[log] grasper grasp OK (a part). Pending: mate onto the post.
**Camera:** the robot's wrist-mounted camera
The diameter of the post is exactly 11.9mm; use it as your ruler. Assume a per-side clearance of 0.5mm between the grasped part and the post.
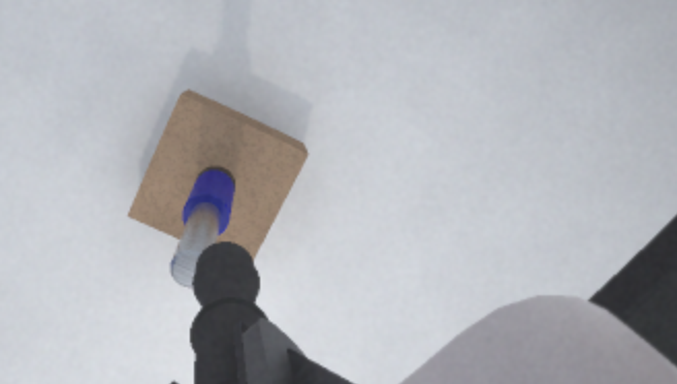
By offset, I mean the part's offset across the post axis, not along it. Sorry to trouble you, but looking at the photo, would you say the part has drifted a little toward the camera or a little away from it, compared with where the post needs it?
toward

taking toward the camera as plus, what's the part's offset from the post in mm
+3.2 mm

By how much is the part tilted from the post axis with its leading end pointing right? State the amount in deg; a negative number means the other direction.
-4

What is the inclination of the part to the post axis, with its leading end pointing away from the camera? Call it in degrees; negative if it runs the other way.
2

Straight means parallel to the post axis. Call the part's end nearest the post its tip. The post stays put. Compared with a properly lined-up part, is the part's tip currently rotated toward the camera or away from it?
The tip is rotated 2° away from the camera.
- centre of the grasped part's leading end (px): [225, 269]
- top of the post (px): [189, 270]
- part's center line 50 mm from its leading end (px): [231, 346]
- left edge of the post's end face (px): [173, 266]
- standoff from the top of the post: 1.1 mm
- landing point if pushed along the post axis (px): [225, 268]
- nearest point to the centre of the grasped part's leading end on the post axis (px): [189, 271]
